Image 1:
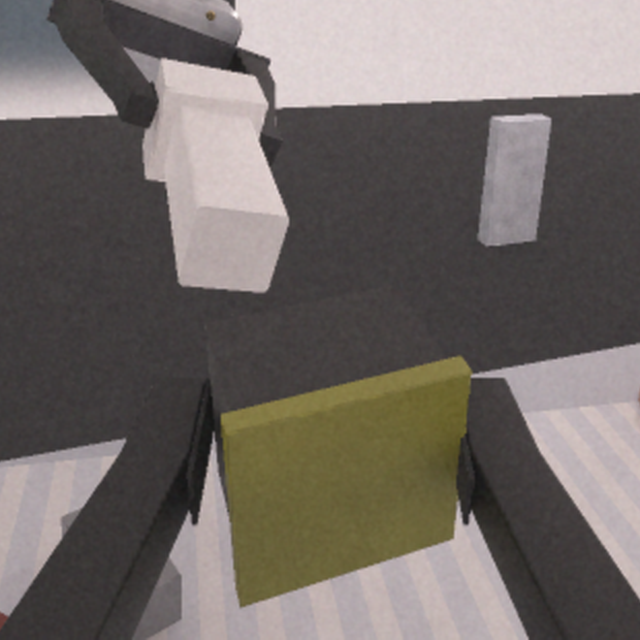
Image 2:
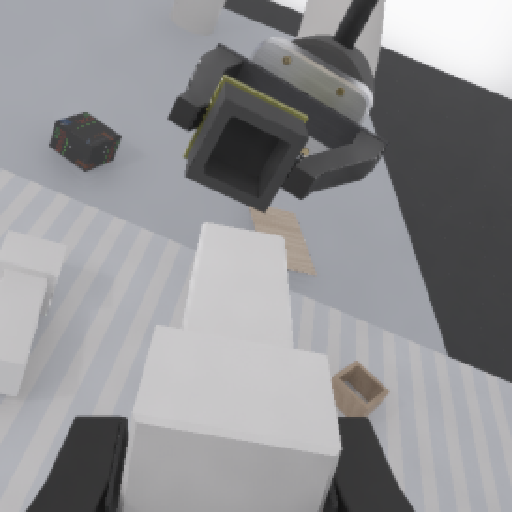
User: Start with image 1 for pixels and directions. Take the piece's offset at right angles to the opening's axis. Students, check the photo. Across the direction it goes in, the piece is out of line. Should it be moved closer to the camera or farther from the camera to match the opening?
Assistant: Closer
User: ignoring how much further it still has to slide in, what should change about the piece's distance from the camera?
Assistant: make it closer
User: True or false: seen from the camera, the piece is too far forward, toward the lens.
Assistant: False
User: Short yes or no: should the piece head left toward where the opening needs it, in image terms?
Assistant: No
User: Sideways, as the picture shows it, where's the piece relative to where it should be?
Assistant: Too far left
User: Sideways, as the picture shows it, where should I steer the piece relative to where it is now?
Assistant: Further right
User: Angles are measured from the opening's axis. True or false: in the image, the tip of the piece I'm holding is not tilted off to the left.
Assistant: False
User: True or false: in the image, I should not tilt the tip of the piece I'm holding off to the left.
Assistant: True
